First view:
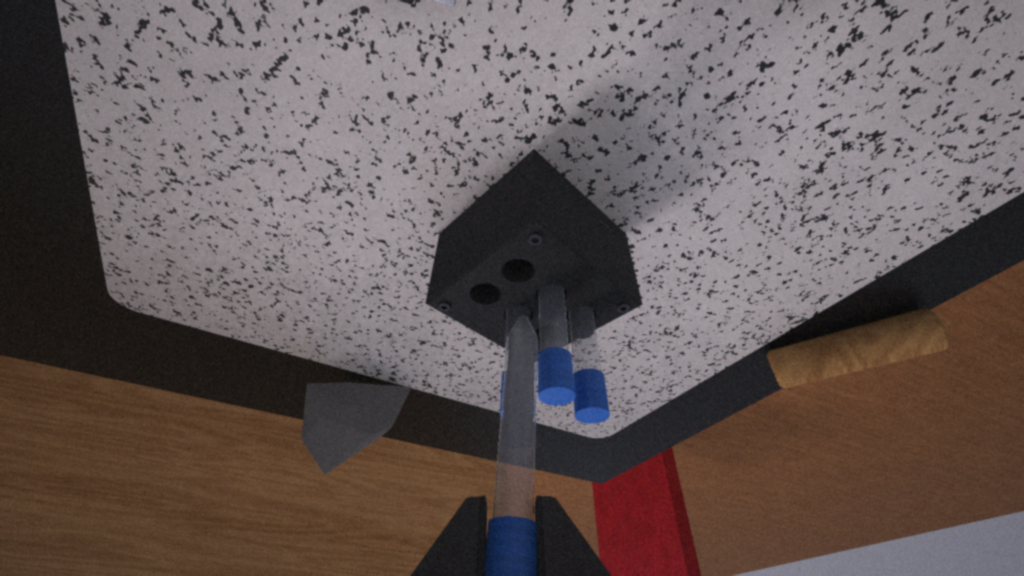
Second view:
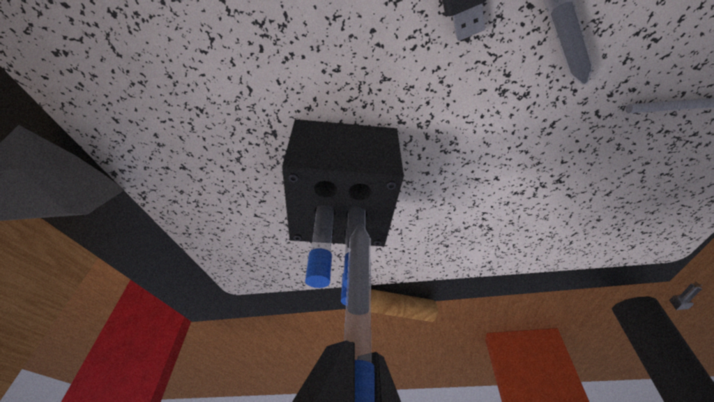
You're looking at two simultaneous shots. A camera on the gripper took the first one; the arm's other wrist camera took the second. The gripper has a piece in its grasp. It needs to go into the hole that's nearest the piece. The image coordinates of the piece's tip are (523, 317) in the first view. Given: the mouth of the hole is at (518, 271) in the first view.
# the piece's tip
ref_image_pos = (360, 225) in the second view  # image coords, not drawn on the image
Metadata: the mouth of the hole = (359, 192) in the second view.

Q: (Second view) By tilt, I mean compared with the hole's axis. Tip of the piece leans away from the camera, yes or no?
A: Yes
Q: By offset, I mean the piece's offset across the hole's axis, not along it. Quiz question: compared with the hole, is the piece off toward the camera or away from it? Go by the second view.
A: Away from it
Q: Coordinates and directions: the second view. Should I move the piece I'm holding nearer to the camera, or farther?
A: I should move it nearer.
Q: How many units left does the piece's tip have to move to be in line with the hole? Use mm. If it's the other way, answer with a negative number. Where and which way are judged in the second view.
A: 0.4
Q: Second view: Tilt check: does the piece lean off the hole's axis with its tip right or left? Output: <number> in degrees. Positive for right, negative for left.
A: 1.0
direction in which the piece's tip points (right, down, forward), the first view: [0.06, -0.73, 0.68]
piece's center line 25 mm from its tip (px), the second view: (359, 269)
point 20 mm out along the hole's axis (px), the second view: (359, 221)
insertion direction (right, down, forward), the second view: [0.01, -0.72, 0.69]
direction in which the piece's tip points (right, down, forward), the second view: [0.03, -0.70, 0.71]
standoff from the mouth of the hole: 20.4 mm
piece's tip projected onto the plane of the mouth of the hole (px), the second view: (360, 195)
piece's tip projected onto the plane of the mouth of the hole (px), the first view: (523, 273)
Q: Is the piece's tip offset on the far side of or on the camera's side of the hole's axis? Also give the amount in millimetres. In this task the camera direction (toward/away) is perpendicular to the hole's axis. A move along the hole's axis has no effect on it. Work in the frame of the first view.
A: 1.2 mm to the far side
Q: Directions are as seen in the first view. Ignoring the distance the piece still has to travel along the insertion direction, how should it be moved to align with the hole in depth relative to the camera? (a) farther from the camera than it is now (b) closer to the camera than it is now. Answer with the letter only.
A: b
